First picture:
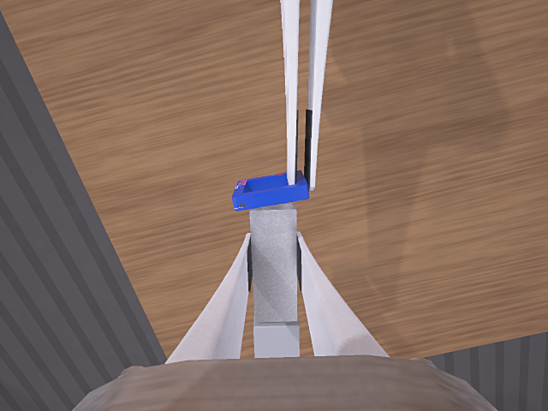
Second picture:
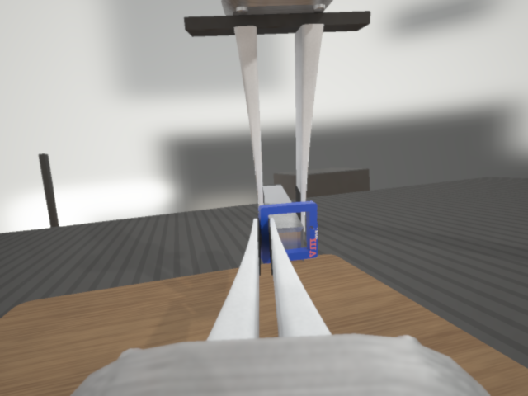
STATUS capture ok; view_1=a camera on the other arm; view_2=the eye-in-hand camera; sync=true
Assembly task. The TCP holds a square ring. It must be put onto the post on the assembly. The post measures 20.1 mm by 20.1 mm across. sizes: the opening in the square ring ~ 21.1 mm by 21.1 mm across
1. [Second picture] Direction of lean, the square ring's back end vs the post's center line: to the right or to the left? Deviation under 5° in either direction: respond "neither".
right

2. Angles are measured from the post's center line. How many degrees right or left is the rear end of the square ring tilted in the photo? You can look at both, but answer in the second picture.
7.9° right.

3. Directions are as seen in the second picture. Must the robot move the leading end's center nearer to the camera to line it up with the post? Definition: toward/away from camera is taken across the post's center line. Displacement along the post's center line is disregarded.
no

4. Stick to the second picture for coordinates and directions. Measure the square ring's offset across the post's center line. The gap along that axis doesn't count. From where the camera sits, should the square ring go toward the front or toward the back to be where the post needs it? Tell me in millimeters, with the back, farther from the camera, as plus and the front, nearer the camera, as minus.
+10 mm

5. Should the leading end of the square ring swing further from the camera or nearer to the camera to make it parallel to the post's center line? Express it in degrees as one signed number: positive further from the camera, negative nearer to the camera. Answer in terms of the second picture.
+2.9

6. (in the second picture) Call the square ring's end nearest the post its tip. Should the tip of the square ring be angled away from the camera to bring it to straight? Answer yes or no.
yes
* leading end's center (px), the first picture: (271, 195)
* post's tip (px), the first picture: (272, 198)
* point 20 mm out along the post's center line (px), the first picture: (271, 154)
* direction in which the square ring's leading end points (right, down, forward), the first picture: [0.17, 0.94, 0.29]
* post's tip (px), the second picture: (286, 246)
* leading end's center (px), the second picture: (286, 230)
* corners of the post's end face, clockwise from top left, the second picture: (270, 233), (300, 231), (301, 259), (271, 261)
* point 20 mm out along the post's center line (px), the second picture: (290, 261)
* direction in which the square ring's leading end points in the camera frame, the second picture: [-0.19, -0.19, 0.96]
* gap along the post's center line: 5 mm
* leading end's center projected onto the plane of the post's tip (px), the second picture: (286, 227)
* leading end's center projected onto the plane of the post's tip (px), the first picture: (272, 205)
